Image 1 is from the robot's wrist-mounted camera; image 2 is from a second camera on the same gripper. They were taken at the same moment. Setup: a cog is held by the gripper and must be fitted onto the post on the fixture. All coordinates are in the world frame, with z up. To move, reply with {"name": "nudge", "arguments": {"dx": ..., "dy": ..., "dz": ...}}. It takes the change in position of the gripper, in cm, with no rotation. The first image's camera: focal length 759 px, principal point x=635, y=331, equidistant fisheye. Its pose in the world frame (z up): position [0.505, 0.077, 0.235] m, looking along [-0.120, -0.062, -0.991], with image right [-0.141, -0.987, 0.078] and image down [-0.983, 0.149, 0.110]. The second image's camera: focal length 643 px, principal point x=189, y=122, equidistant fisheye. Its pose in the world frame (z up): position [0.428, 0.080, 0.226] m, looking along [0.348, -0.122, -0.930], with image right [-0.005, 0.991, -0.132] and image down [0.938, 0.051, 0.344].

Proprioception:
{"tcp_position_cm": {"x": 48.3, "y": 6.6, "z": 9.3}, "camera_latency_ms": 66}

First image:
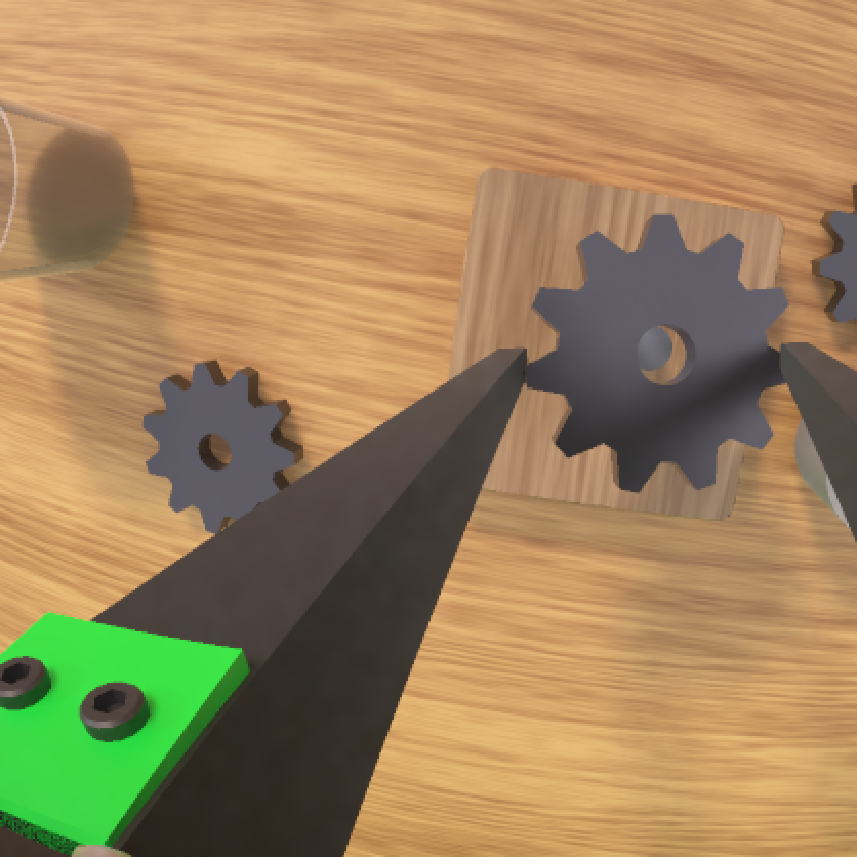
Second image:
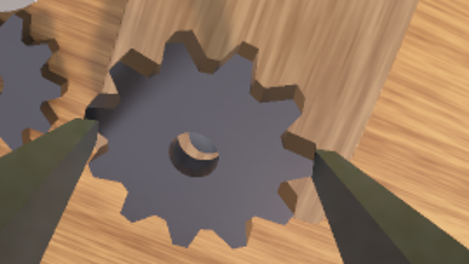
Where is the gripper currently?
{"x": 48.3, "y": 6.6, "z": 9.3}
